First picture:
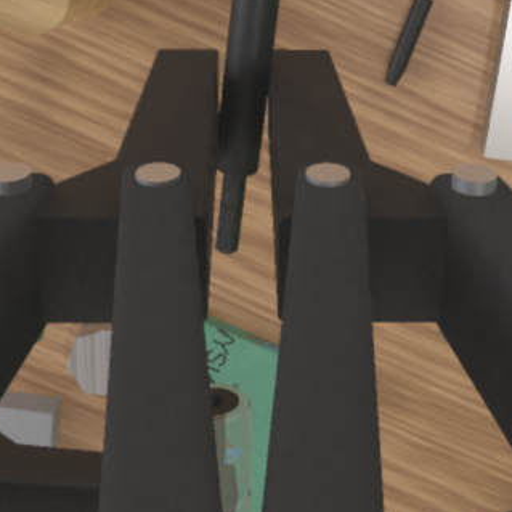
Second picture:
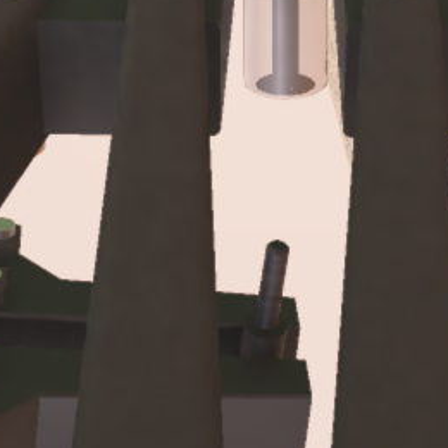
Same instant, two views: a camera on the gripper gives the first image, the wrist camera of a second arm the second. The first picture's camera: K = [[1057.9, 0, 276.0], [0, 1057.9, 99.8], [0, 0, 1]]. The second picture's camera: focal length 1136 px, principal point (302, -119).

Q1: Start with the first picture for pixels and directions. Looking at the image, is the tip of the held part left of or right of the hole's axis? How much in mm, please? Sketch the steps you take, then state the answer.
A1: Leading end at (226, 250), hole at (213, 401)
Gap along the axis ≈ 25.9 mm
Pushed straight in, it lands at (227, 403)
Its miss has a component of 14.0 px right
Scale that way ≈ 6.39 px/mm
Offset = 14.0 / 6.39 = 2.2 mm
=> right, 2.2 mm
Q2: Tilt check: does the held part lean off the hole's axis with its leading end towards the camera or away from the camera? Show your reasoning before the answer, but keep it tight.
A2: If it were straight, the held part would be seen about 67° from end-on
It's seen about 60° from end-on
Its tail end leans 67 - 60 = 7° towards the camera, so its leading end points away from the camera
=> away
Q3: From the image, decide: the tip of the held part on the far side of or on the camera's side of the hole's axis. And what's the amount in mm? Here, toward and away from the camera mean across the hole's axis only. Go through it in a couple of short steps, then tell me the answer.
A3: The first picture: leading end at (226, 250), hole at (213, 401)
The second picture: leading end at (278, 244), hole at (285, 83)
Let g be the gap along the axis, d the offset away from the first picture's camera, and s the offset to the right in the first picture
s ≈ 2.2 mm
In the first picture it looks 21.8 mm out along the axis: 0.86 g + 0.51 d = 21.8
In the second picture it looks -1.0 mm across the axis (right is positive): 1.0 d - 0.07 s = -1.0
Solving: g = 25.9 mm, d = -0.8 mm
=> camera's side, 0.8 mm
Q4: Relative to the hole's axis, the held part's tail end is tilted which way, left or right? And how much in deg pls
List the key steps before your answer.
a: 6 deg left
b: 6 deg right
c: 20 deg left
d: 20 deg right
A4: Leading end at (226, 250)
30 mm back along its center line: (248, 63)
If it were straight, that would be at (225, 54)
The difference has a component of 22.2 px right
At about 7.08 px/mm, that's 22.2 / 7.08 = 3.1 mm
Its tail end leans asin(3.1 / 30) = 6° that way, so its leading end points left
=> b
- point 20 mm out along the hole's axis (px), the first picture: (212, 283)
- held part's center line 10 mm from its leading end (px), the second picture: (269, 301)
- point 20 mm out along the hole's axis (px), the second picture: (285, 215)
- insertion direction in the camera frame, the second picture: [0.00, -0.98, -0.21]
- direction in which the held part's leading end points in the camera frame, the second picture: [0.14, -0.94, -0.30]
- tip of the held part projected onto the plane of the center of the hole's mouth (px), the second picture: (278, 78)
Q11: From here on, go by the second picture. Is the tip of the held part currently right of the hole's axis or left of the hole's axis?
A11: left
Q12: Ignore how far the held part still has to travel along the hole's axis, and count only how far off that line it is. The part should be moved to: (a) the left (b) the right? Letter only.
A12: b
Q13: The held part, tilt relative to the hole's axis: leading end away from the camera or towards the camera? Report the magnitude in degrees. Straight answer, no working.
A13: towards, 6 deg
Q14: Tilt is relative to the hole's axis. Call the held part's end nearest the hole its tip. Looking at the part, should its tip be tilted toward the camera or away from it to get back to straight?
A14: away
